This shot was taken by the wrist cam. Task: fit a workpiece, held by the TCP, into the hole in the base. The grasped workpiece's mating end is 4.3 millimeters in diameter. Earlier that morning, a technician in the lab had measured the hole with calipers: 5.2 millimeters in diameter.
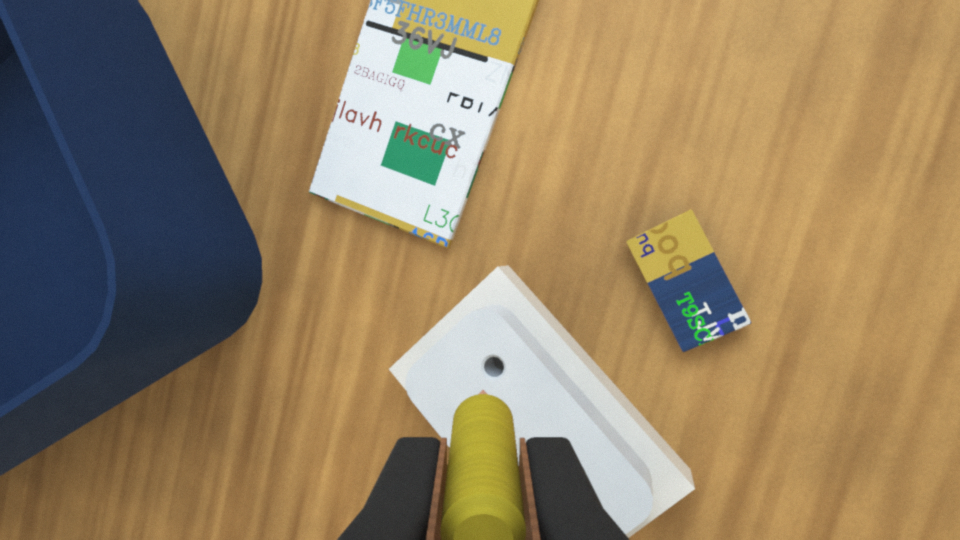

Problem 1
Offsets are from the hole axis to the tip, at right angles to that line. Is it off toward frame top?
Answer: No
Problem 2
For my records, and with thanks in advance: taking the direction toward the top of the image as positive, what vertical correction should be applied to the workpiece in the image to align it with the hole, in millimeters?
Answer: +3.8 mm
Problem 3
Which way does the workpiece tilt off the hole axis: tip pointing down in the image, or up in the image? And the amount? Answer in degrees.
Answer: 9 deg up
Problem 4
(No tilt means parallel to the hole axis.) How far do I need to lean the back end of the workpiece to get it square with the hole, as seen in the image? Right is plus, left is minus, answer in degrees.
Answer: -15°
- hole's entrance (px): [493, 367]
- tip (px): [483, 390]
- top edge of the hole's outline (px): [493, 357]
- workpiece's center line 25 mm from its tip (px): [483, 443]
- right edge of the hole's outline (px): [503, 368]
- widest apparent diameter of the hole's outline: 21 px
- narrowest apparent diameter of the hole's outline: 19 px
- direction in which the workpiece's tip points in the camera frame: [0.00, -0.19, 0.98]
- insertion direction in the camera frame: [0.27, -0.03, 0.96]
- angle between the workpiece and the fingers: 0 deg
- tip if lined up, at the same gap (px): [483, 375]
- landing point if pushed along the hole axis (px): [492, 382]
